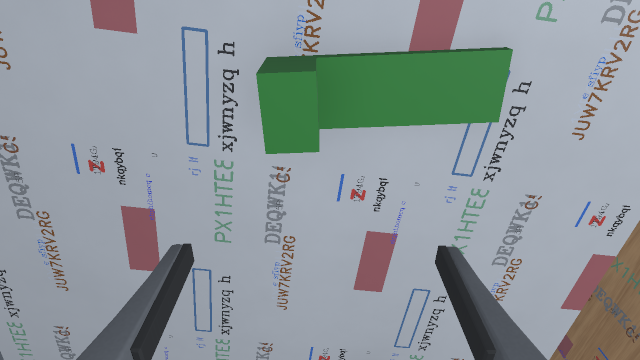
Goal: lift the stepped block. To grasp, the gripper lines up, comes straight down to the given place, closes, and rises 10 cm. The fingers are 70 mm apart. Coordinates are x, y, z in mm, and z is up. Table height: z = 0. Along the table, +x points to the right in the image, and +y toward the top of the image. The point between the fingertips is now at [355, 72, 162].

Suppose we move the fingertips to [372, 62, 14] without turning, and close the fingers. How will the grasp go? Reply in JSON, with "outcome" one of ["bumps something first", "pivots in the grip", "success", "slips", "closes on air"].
{"outcome": "bumps something first"}

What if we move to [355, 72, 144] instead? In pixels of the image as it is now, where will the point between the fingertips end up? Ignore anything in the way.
[315, 218]

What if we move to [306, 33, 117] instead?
[207, 256]

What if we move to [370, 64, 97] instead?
[350, 175]

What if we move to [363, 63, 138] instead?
[339, 230]

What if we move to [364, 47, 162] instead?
[345, 314]

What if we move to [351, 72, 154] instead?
[302, 236]
